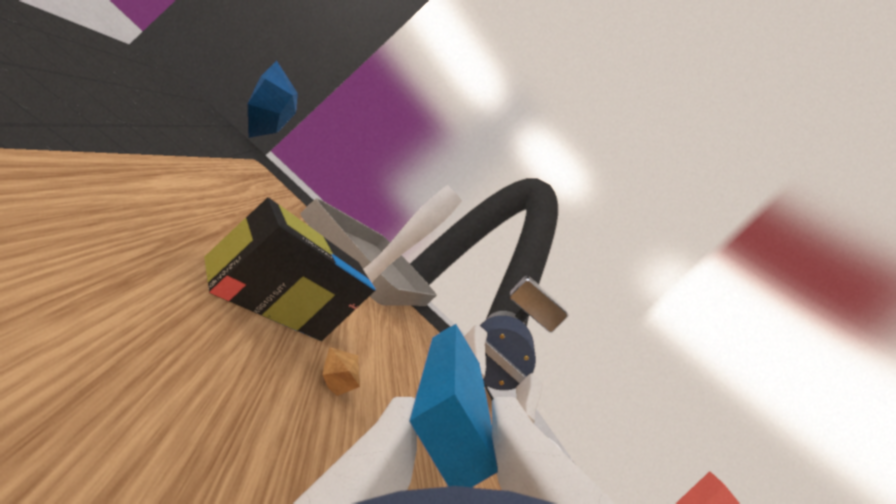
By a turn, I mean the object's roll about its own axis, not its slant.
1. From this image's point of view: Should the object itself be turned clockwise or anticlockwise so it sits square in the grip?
Clockwise
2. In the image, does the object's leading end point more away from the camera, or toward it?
Away
